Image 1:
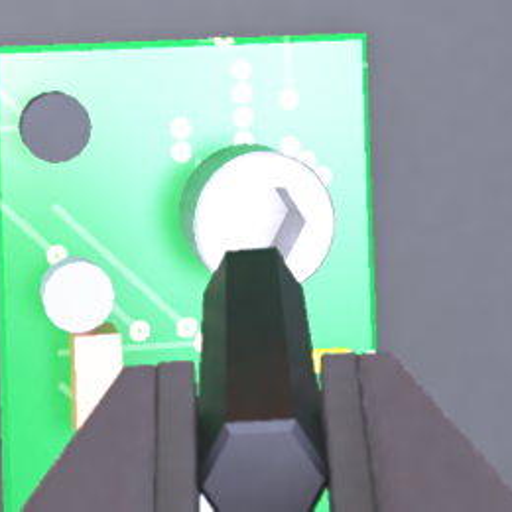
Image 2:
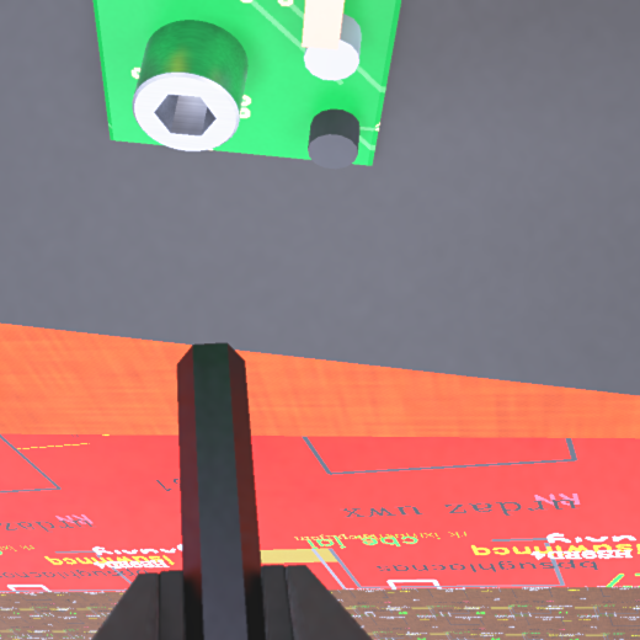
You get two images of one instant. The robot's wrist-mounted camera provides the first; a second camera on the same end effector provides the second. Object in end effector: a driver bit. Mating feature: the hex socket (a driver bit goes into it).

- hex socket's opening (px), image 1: [266, 223]
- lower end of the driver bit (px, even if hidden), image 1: [253, 288]
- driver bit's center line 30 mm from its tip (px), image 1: [261, 437]
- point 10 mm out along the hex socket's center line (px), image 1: [287, 237]
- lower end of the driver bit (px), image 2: [210, 359]
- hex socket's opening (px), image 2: [185, 115]
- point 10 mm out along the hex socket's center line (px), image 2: [173, 173]
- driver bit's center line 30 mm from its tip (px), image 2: [224, 613]
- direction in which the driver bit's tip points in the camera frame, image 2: [-0.04, -0.77, 0.64]
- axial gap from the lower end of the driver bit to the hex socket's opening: 36 mm
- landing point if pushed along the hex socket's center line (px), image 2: [249, 122]
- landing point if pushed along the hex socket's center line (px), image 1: [181, 227]
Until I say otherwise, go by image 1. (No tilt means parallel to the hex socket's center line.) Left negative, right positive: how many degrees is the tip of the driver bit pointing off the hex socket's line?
10°
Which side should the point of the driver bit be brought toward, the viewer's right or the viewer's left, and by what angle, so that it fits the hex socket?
The viewer's left, 10°
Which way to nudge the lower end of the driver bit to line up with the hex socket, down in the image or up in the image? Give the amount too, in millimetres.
0 mm
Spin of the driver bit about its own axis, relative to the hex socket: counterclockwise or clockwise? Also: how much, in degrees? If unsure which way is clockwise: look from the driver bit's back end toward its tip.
counterclockwise, 2 degrees
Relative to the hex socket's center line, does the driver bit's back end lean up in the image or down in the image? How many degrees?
down, 7 degrees
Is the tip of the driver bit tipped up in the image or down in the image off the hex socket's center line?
up
